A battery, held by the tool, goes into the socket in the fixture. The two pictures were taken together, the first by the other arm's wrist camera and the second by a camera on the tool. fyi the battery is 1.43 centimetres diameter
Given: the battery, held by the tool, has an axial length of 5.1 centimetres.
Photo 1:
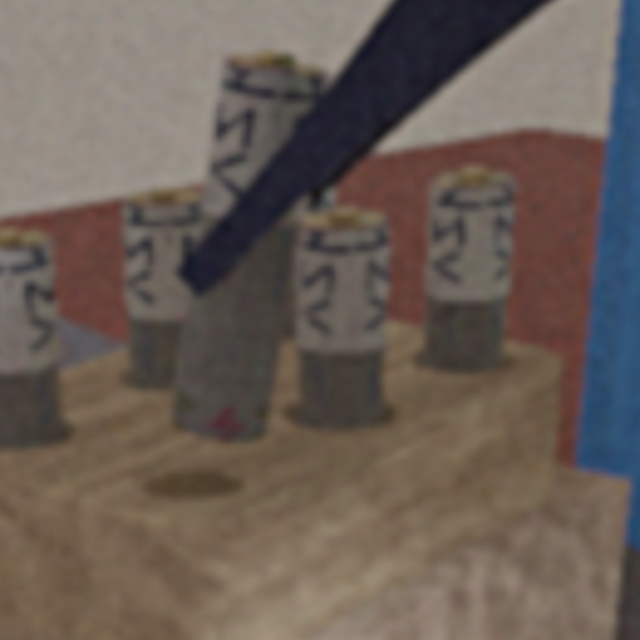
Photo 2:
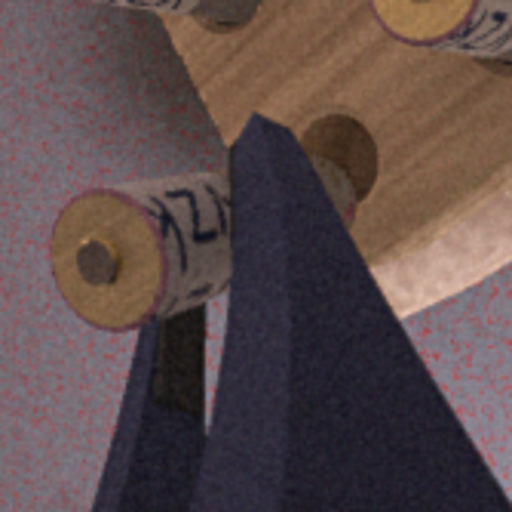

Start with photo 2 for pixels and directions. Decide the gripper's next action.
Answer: Swing the battery's rear end 3 degrees up in the image and 9 degrees away from the camera, pivoting on its leading end. Move the battery 5.9 mm up in the image and 1.7 mm away from the camera. Then guide it straight in.
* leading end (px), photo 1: (218, 427)
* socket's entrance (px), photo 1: (193, 477)
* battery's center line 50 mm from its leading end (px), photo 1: (275, 62)
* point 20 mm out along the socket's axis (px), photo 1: (190, 347)
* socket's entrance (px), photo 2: (330, 162)
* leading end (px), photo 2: (311, 203)
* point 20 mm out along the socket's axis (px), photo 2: (255, 168)
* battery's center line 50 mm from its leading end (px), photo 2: (103, 261)
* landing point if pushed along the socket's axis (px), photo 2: (343, 198)
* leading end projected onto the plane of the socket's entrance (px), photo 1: (219, 487)
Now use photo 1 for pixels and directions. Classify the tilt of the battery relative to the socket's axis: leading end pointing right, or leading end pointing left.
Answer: left
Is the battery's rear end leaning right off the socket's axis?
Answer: yes
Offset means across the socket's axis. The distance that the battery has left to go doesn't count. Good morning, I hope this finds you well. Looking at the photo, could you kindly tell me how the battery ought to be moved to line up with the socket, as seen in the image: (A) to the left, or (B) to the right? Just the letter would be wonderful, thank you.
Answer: A
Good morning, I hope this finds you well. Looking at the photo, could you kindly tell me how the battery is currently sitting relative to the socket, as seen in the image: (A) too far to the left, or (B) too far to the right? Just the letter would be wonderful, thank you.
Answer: B
